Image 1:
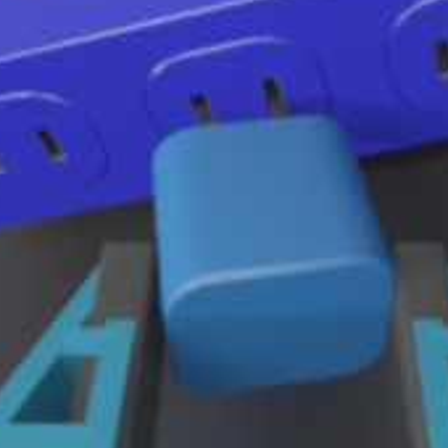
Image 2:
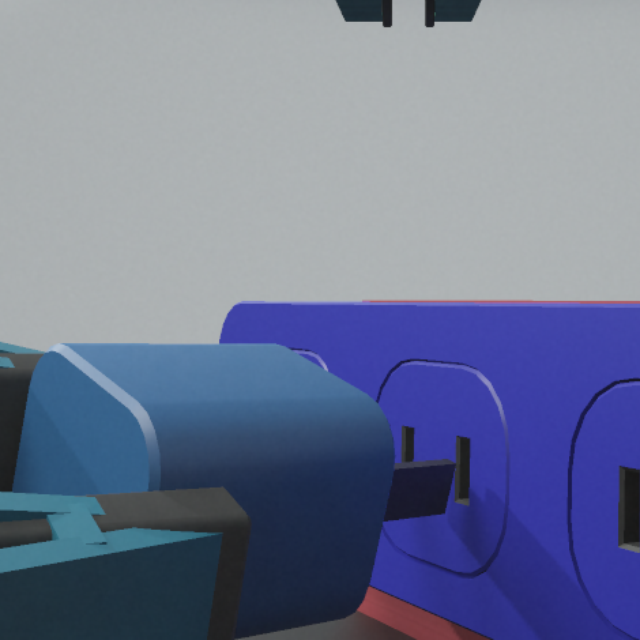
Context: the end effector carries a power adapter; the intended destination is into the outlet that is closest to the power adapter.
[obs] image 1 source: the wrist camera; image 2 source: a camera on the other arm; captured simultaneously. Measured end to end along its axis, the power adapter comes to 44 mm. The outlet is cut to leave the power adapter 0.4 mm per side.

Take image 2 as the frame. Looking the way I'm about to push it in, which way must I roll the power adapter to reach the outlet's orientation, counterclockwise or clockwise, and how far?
Counterclockwise, 16°.

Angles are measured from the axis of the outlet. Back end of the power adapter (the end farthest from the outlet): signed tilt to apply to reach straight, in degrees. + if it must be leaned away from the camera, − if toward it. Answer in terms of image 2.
9°

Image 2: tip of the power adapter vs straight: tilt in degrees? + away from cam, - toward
+9°

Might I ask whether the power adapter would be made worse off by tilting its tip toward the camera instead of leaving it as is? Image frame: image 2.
No

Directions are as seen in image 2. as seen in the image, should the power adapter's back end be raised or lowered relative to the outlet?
it should be raised.
